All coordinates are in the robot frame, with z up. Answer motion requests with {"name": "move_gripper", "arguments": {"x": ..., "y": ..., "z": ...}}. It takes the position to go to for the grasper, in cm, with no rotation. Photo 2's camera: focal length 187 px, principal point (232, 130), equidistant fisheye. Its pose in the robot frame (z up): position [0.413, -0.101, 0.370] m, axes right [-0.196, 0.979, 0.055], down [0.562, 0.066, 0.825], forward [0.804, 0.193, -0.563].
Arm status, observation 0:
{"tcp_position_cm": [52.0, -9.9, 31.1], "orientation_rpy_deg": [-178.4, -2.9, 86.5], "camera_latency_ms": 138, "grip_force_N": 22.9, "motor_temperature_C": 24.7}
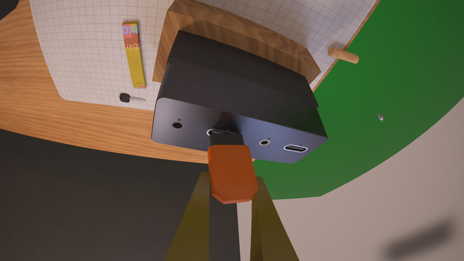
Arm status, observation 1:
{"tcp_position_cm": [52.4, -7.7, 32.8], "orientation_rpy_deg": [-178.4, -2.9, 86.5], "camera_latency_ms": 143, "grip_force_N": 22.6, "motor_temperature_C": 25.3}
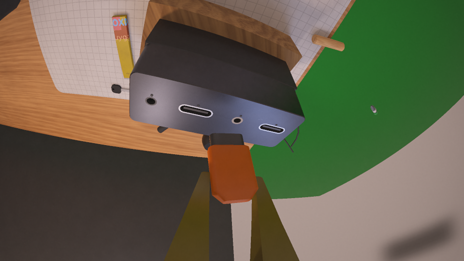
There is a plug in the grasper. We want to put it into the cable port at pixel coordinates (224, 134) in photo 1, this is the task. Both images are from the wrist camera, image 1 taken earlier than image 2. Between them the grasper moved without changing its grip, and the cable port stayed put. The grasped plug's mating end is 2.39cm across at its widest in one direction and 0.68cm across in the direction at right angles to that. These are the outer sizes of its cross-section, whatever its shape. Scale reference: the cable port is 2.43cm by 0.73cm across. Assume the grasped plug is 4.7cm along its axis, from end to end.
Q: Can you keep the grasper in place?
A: {"name": "move_gripper", "arguments": {"x": 52.4, "y": -7.7, "z": 32.8}}
